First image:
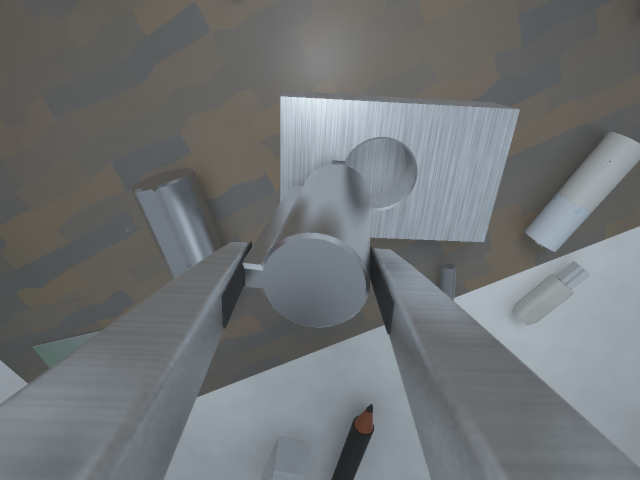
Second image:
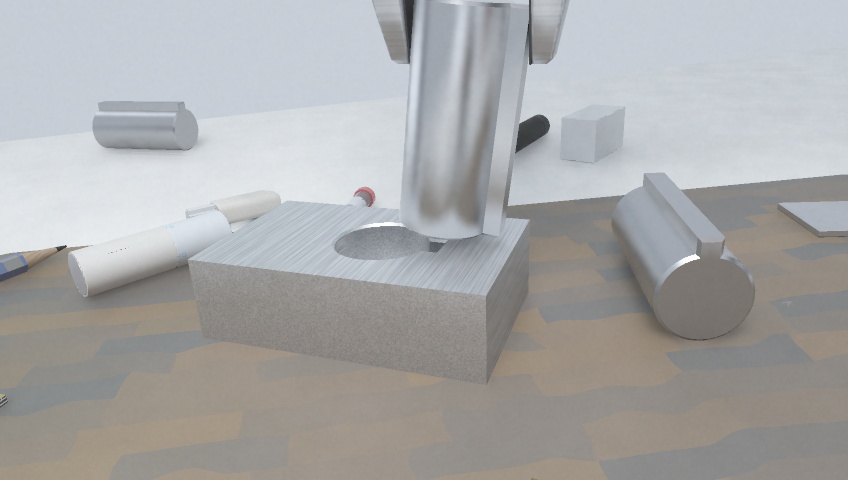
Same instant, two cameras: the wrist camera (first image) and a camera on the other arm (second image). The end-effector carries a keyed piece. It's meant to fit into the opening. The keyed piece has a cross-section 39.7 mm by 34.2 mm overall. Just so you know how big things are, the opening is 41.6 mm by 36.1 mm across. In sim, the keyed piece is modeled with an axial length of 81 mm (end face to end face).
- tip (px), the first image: [336, 197]
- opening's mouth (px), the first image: [379, 175]
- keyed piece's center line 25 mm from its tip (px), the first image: [331, 215]
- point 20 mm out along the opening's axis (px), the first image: [386, 187]
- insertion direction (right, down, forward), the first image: [-0.01, -0.43, 0.90]
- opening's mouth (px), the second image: [381, 240]
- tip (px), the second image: [443, 222]
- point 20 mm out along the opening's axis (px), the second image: [378, 189]
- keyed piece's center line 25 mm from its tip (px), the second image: [450, 160]
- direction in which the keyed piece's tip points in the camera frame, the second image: [-0.08, 0.91, 0.41]
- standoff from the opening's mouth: 4.9 mm
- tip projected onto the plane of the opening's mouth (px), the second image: [444, 234]
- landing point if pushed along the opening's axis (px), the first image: [335, 193]
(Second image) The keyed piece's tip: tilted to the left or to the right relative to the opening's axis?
left
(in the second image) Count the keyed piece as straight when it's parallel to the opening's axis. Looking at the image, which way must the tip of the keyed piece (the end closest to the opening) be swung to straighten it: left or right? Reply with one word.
right
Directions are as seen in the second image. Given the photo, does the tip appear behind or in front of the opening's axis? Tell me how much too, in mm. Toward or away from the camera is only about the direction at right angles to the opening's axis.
2.2 mm behind
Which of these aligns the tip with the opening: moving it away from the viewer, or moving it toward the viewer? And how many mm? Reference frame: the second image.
2.2 mm toward
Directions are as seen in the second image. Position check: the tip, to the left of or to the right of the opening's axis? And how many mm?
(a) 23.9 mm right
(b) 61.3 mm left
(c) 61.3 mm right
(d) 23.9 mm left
a
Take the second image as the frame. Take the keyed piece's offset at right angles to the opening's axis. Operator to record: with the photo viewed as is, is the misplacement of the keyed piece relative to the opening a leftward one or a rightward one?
Rightward
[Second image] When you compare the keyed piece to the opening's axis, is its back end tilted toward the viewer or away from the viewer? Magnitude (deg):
3° toward
